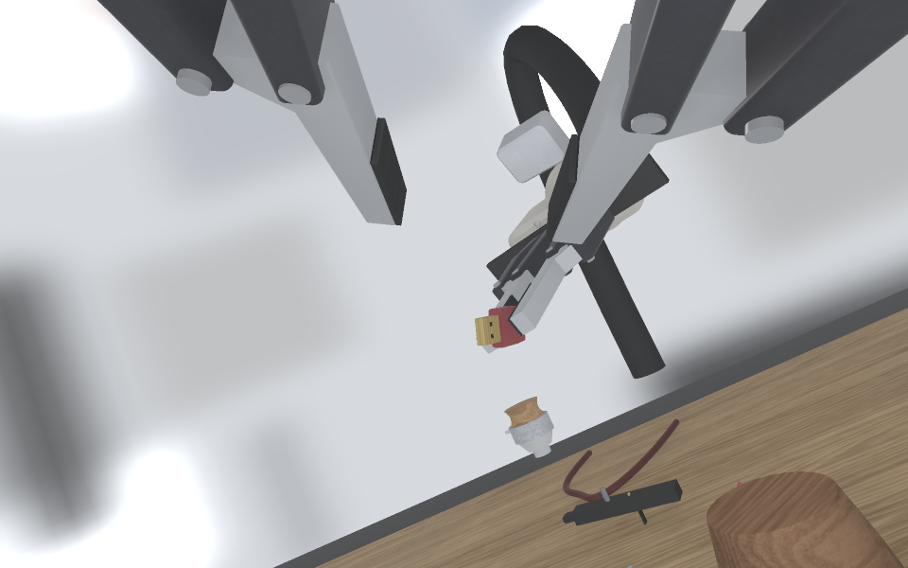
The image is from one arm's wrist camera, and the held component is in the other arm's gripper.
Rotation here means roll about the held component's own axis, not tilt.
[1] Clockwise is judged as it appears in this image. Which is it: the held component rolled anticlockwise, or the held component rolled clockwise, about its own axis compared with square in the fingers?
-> Clockwise
